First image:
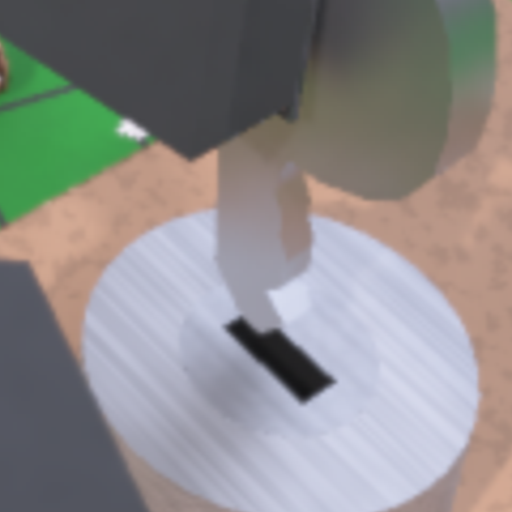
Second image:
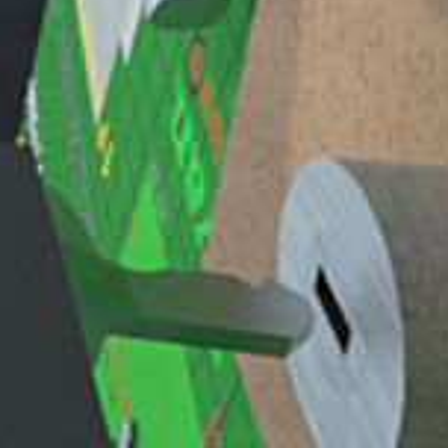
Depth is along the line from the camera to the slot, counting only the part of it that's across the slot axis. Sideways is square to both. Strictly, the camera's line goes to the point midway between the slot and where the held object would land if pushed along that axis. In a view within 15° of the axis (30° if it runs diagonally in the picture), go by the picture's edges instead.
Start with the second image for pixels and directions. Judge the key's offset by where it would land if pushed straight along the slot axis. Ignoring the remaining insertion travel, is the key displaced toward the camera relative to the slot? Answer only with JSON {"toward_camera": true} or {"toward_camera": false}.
{"toward_camera": true}

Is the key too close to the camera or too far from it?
Too close

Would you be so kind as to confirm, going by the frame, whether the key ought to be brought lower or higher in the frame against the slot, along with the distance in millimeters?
Higher, 0.9 mm

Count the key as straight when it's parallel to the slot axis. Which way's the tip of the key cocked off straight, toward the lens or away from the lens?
Away

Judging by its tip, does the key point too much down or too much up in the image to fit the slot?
down
